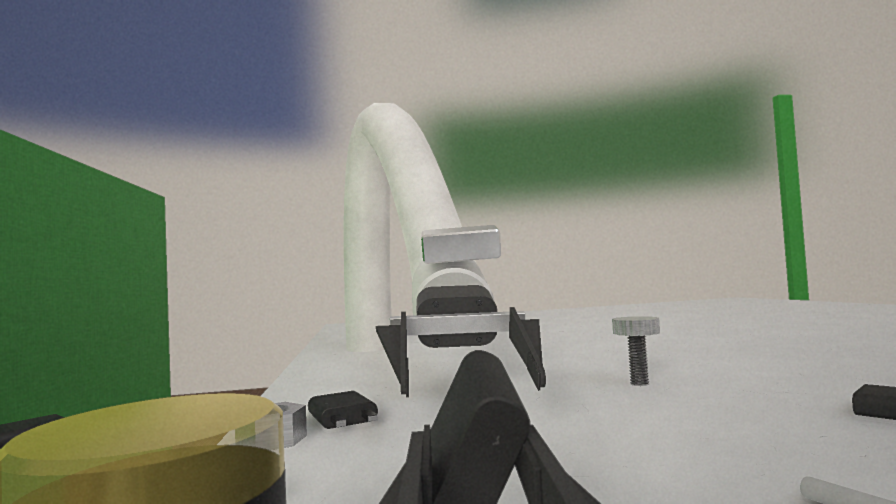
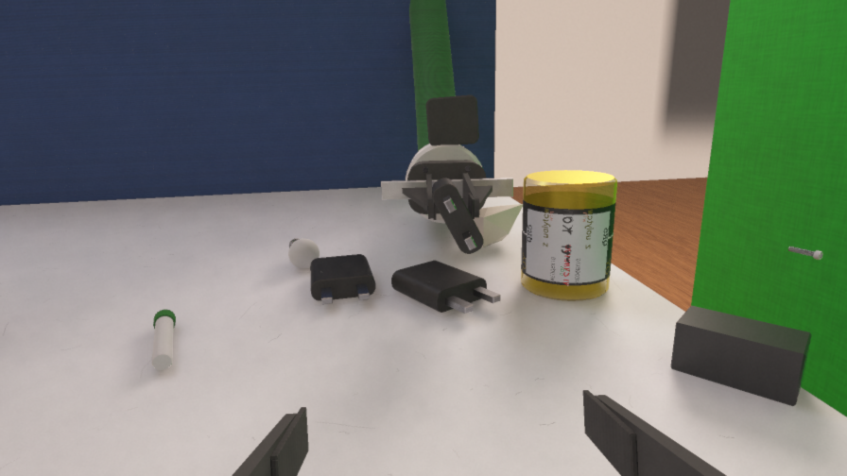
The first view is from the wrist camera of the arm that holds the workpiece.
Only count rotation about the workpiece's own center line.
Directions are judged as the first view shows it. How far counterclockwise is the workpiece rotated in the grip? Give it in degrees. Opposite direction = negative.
-27.3
